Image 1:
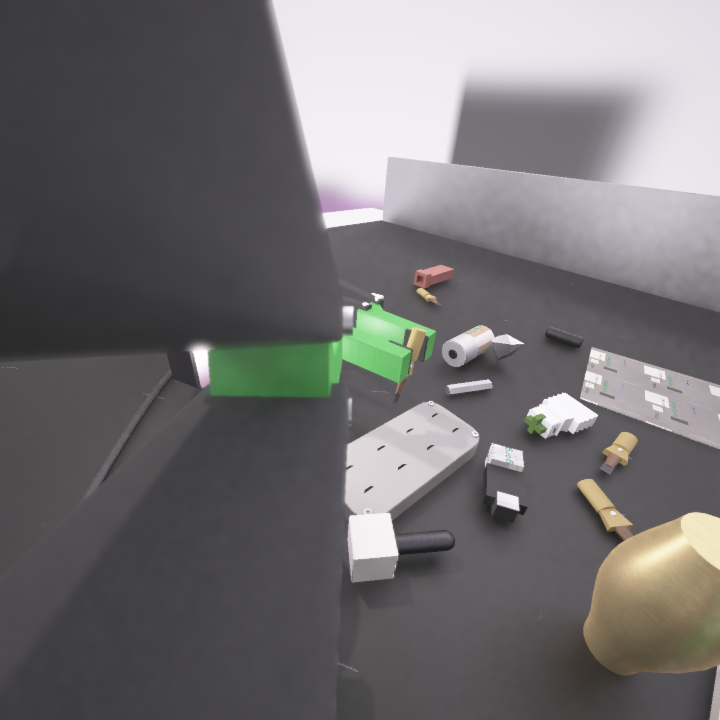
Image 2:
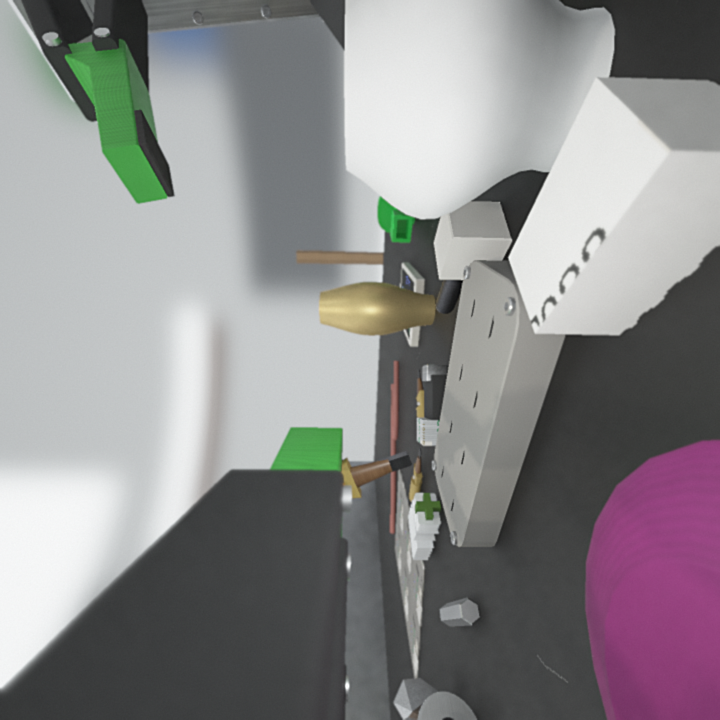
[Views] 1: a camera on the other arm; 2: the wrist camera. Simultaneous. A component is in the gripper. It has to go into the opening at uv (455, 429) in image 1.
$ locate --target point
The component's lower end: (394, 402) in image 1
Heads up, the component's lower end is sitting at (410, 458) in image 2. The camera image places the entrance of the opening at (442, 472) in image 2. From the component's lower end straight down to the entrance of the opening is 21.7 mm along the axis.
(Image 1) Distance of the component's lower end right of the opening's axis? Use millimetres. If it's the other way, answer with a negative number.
-41

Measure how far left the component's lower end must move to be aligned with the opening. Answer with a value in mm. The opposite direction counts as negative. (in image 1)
-41

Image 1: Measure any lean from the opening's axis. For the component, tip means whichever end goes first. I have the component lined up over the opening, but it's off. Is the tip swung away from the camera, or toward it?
Toward the camera.

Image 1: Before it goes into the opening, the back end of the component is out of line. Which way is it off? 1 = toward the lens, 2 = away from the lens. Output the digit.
2

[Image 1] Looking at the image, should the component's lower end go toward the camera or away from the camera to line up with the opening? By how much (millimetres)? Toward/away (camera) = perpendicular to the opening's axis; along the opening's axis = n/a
13 mm away

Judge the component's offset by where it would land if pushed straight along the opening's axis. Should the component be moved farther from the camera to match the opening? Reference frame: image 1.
Yes

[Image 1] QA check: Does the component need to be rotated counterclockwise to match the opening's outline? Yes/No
No

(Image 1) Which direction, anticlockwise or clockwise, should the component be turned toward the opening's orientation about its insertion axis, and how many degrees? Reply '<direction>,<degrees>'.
clockwise,14

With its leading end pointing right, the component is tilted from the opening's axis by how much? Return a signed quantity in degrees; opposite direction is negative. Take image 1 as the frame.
-7

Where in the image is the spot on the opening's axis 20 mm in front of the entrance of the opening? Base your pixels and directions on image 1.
(461, 407)

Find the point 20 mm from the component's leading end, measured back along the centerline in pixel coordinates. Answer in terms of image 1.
(404, 374)

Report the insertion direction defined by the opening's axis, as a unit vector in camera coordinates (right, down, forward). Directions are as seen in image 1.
[-0.06, 0.83, 0.55]

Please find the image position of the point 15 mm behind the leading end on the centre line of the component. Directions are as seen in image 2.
(367, 472)

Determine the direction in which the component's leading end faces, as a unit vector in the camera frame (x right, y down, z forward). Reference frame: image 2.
[0.94, -0.34, -0.08]

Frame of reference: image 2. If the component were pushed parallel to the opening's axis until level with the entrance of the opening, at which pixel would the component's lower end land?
(474, 459)

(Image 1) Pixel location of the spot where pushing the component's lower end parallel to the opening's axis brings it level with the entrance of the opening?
(391, 427)
